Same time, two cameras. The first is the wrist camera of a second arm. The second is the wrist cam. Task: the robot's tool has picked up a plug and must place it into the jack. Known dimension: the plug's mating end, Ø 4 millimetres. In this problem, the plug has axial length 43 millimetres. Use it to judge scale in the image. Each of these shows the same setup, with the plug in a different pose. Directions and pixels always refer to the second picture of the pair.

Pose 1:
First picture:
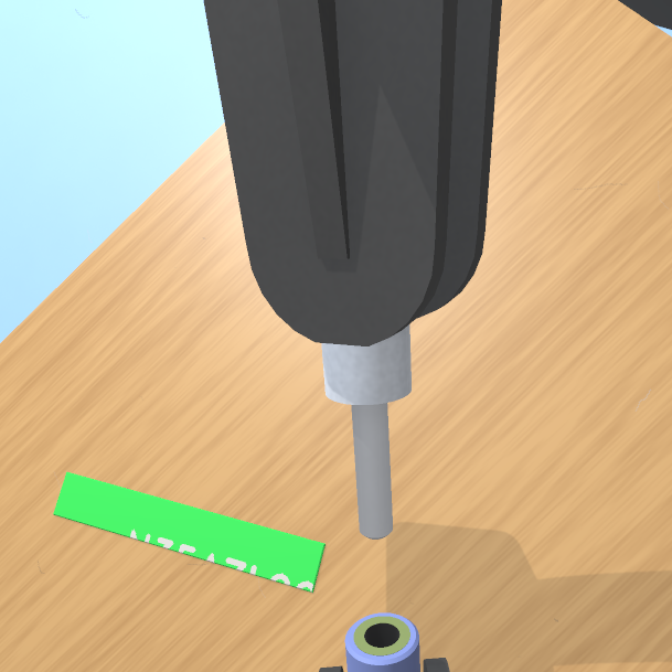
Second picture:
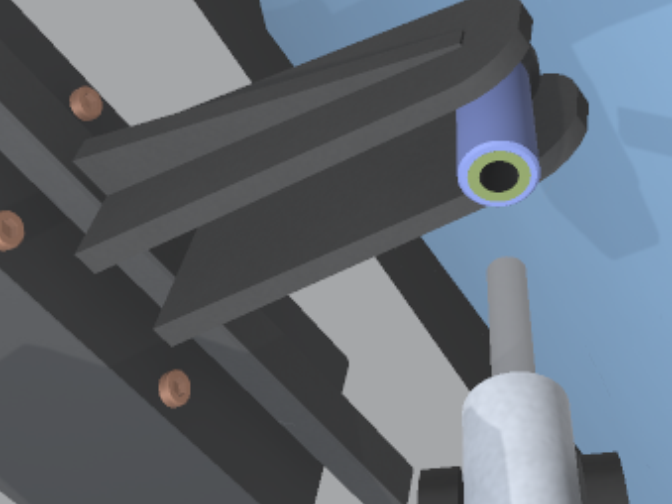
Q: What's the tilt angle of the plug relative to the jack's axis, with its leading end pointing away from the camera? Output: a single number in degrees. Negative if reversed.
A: 0
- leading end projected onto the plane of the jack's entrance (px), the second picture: (499, 176)
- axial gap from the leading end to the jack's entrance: 14.9 mm

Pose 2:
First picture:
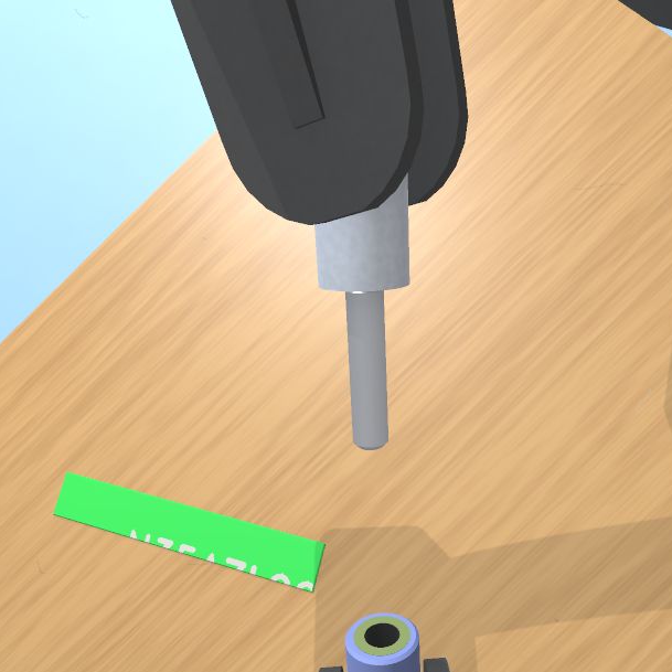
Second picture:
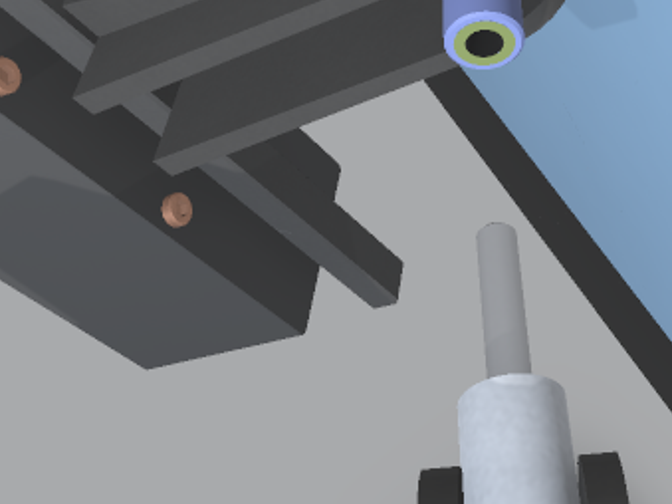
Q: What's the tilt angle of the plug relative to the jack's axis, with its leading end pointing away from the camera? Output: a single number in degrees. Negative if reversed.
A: 0
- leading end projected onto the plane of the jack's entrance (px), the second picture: (483, 43)
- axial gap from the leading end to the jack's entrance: 26.3 mm

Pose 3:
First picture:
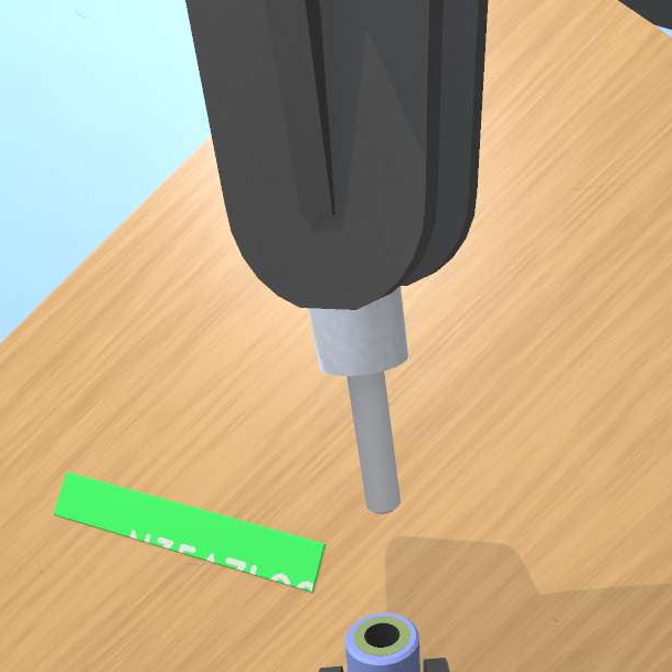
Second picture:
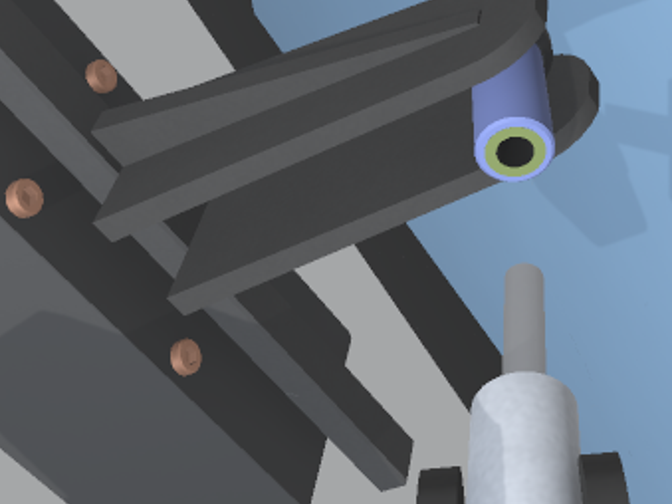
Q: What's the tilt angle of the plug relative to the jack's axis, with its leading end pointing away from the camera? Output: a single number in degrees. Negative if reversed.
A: +3
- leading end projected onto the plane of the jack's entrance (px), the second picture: (513, 161)
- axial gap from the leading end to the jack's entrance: 18.8 mm
